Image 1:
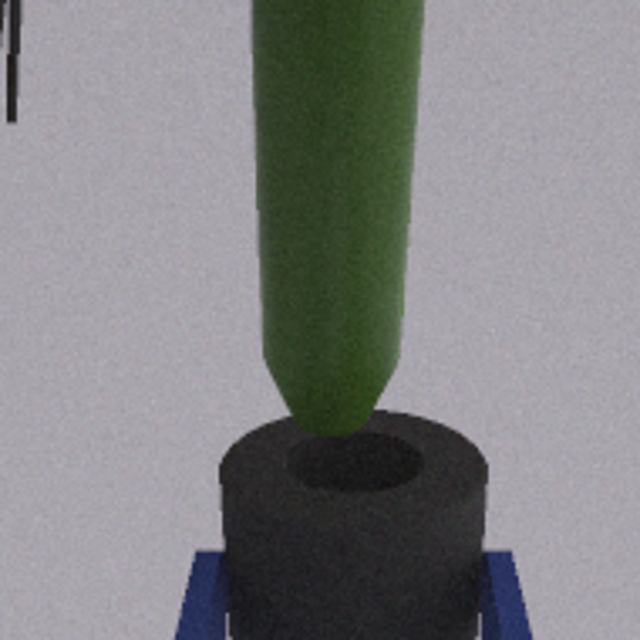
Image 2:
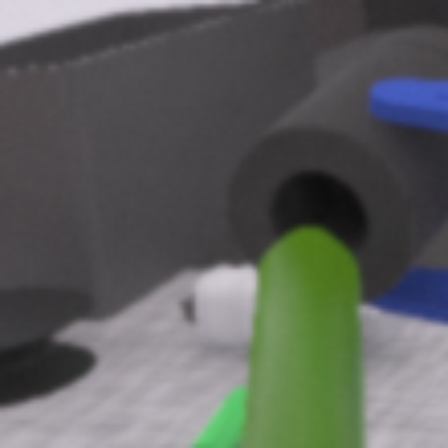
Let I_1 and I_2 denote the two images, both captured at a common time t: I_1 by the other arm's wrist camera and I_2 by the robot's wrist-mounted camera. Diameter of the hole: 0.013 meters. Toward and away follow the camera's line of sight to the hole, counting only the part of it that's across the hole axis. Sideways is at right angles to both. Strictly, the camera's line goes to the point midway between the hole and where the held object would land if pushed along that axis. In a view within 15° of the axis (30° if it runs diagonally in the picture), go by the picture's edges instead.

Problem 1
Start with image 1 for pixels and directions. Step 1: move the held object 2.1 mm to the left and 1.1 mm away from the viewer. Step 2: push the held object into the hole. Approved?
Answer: Not yet. That move goes the wrong way. Swing the held object's tail end 21 degrees away from the viewer, pivoting on its tip. Shift the held object 2.1 mm to the right and 1.1 mm away from the viewer. Then guide it straight in.
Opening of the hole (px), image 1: (353,460)
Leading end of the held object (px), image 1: (330,408)
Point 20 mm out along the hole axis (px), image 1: (353,250)
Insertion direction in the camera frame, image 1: [0.00, 0.84, 0.55]
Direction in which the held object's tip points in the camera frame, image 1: [-0.03, 0.58, 0.81]
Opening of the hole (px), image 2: (318,219)
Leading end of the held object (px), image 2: (308,255)
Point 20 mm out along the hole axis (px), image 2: (252,288)
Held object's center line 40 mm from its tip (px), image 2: (304,430)
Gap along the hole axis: 5.7 mm
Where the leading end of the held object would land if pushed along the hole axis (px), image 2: (326,236)
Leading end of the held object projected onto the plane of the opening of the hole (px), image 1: (331,465)
